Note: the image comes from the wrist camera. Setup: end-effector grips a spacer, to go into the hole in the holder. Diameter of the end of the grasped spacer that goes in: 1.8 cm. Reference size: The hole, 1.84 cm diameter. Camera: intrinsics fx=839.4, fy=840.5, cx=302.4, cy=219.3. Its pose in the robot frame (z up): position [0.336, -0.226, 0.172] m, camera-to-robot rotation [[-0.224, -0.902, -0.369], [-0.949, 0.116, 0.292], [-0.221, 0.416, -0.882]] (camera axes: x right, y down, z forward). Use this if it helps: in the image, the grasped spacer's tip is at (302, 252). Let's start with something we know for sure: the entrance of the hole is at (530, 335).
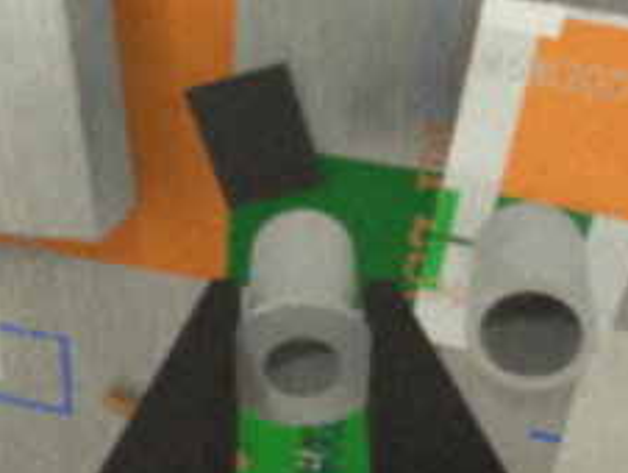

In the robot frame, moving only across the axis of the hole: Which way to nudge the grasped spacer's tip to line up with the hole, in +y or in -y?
-y

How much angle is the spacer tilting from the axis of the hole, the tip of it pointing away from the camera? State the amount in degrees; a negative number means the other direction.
-6

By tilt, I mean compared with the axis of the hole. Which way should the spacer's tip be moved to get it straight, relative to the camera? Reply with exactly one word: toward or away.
away

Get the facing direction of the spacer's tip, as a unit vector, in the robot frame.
[0.17, 0.18, -0.97]

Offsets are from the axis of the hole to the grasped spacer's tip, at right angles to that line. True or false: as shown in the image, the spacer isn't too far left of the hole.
False

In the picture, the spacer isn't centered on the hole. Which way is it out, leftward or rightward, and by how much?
Leftward, 42.9 mm

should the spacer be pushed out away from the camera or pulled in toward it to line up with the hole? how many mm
pushed out away from the camera, 9.4 mm

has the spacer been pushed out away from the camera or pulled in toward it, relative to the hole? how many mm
pulled in toward the camera, 9.4 mm

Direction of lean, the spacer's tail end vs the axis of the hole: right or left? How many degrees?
13 deg right

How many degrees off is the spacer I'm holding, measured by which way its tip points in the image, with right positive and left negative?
-13°

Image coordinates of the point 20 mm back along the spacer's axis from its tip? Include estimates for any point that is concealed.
(302, 323)

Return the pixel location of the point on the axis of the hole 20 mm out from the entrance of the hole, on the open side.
(532, 402)

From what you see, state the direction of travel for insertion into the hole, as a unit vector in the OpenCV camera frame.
[0.22, -0.42, 0.88]

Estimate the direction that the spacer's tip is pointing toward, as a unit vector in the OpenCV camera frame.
[0.00, -0.54, 0.84]

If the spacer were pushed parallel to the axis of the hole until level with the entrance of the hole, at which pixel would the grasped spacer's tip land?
(307, 242)
